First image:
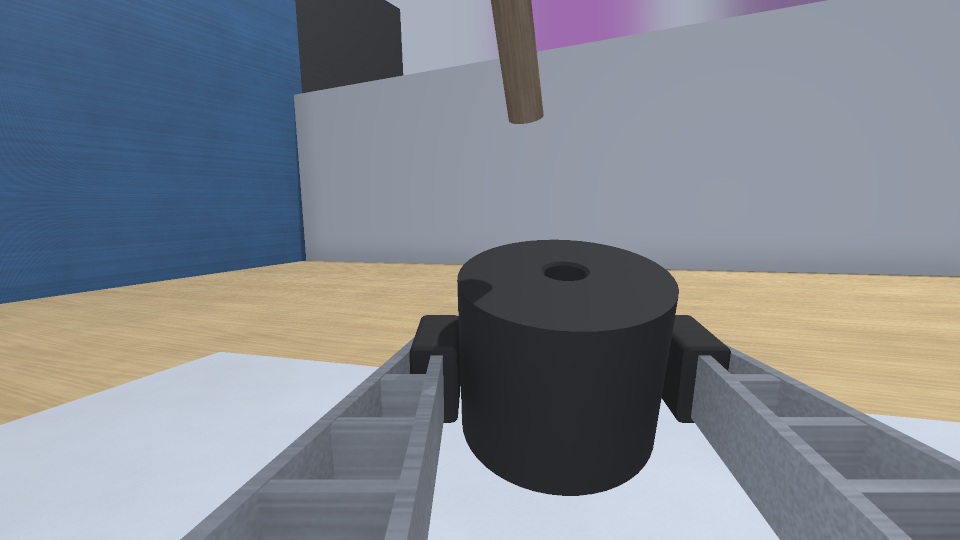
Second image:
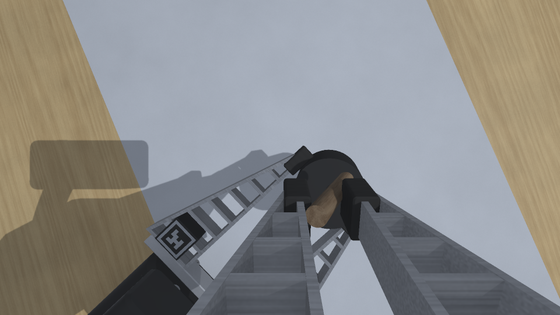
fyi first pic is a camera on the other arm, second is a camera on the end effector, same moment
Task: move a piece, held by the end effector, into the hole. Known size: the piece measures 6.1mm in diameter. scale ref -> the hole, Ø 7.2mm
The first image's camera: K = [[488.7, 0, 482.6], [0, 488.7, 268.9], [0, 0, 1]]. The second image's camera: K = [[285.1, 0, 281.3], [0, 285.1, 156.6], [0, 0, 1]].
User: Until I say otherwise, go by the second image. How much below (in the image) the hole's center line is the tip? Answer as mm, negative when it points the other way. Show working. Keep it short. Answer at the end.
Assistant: Tip at (346, 179), hole at (333, 192)
Gap along the axis ≈ 23.9 mm
Pushed straight in, it lands at (342, 167)
Its miss has a component of 25.1 px toward the top of the picture
Scale that way ≈ 2.03 px/mm
Offset = 25.1 / 2.03 = 12.4 mm
Answer: -12.4
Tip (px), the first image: (526, 117)
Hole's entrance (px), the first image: (565, 270)
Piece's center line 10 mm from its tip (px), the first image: (518, 56)
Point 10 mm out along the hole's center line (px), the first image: (568, 214)
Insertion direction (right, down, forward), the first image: [0.01, 0.92, 0.40]
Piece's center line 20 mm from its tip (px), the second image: (335, 193)
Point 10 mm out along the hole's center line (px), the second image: (334, 198)
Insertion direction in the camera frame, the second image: [0.15, -0.16, 0.98]
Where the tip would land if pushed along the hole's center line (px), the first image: (523, 247)
